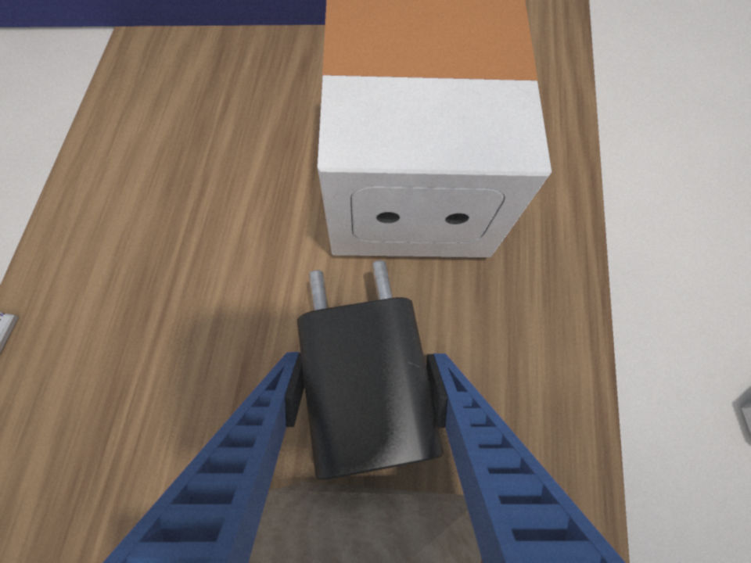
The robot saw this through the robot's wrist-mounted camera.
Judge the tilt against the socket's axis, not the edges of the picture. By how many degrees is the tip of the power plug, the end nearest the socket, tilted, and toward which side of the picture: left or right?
10.1° to the left
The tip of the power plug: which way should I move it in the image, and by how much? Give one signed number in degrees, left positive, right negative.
-10.1°
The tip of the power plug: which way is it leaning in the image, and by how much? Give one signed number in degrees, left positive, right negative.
10.1°
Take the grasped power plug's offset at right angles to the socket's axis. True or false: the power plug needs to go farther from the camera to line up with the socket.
False
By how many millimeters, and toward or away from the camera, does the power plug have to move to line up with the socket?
14.5 mm toward the camera.
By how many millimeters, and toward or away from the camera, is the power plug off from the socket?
14.5 mm away from the camera.
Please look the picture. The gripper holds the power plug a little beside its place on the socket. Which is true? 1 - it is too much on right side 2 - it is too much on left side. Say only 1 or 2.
2
